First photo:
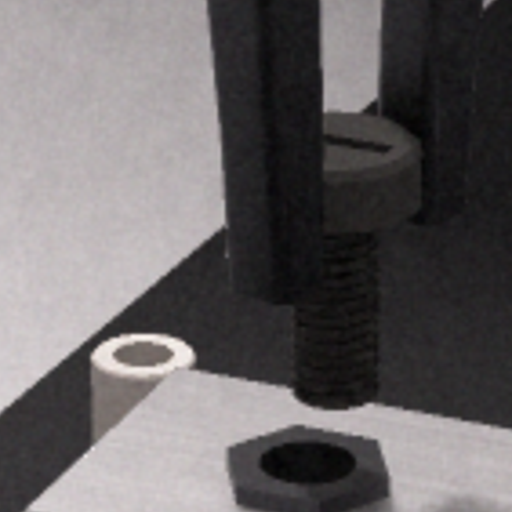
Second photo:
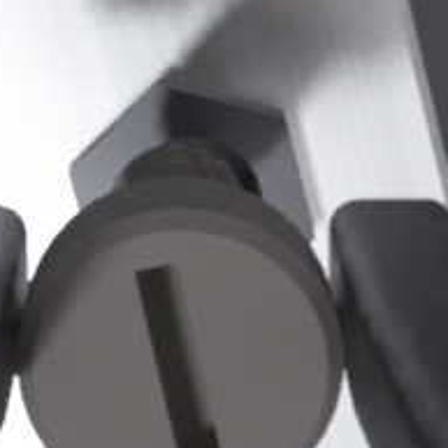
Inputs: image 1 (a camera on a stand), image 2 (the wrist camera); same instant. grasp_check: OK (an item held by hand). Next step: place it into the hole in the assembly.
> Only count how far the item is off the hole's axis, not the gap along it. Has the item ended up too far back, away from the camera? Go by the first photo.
No
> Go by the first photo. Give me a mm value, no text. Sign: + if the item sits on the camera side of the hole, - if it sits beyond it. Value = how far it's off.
1
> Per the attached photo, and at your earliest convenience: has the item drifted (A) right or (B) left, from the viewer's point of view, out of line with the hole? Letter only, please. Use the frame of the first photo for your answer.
A
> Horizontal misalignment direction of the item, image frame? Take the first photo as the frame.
right
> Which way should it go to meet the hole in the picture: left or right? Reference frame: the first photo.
Left
